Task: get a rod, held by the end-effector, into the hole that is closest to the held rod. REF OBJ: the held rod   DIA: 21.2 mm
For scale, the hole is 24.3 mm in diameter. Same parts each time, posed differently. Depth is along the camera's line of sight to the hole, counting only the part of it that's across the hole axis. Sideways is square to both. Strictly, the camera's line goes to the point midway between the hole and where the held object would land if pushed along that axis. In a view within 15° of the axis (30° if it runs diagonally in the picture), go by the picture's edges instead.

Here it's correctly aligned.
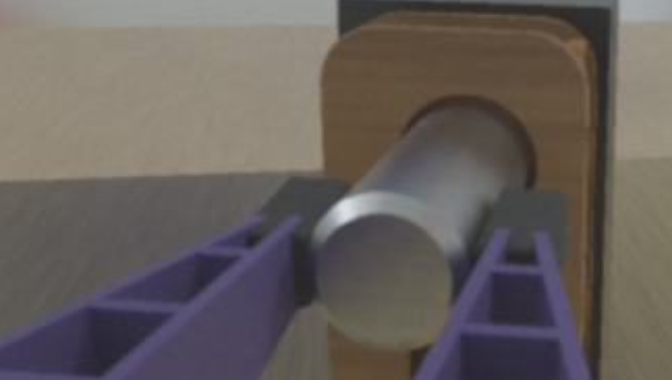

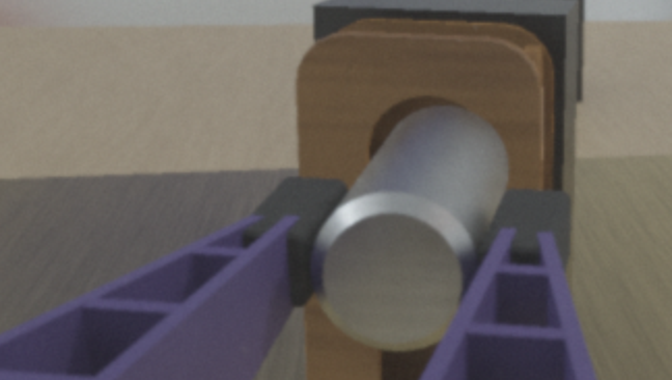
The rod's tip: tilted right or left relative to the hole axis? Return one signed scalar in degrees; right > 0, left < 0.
-5
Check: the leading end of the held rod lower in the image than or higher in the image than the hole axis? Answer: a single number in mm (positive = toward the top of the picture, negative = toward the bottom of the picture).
3.6

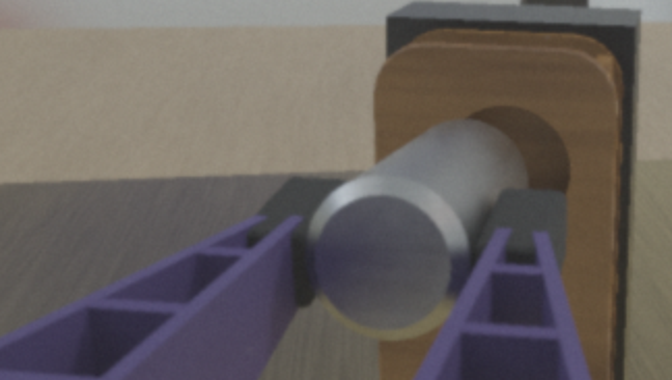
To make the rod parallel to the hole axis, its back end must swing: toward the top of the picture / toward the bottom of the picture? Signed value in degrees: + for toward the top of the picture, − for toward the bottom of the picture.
-5
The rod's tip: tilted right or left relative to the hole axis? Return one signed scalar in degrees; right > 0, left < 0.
0
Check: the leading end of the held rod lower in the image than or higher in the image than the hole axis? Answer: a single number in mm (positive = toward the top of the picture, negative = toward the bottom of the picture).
3.7

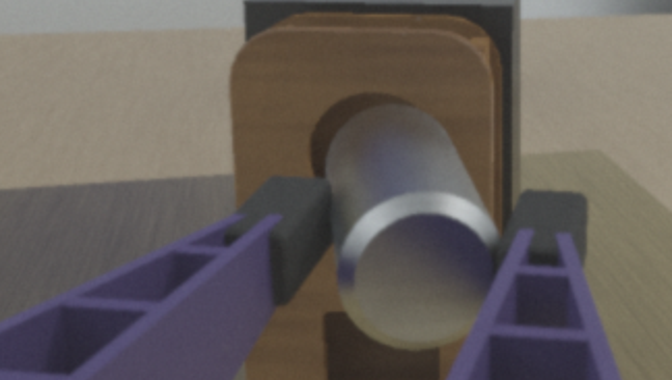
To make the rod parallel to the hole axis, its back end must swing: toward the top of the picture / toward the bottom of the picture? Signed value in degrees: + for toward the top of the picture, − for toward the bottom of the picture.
1
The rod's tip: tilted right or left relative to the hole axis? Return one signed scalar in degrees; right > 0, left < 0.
-15
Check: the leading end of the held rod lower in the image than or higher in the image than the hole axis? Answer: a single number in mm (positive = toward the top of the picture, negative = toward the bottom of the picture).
1.4

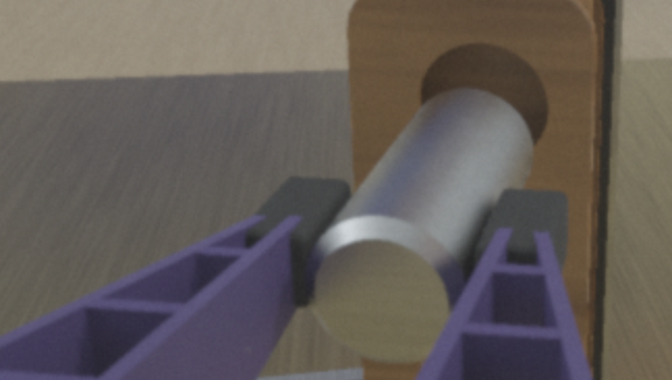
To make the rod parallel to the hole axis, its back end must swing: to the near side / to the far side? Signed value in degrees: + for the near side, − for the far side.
2
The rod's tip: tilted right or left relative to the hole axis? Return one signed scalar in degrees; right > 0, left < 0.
1

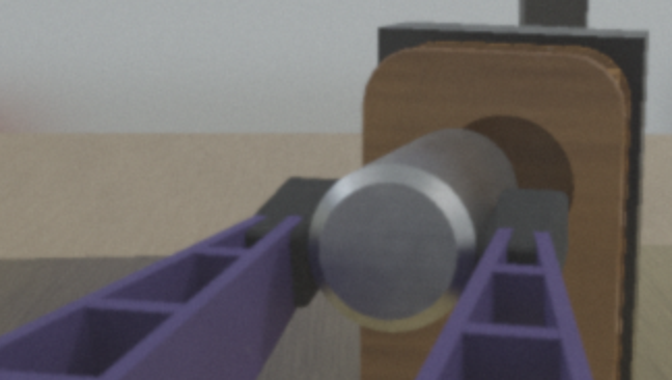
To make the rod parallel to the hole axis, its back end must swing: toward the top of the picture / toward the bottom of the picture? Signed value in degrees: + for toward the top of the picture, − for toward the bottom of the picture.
-3
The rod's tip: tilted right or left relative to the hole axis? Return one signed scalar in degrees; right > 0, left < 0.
-3
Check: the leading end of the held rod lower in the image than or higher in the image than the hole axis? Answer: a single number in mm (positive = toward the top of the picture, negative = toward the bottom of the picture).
-0.3
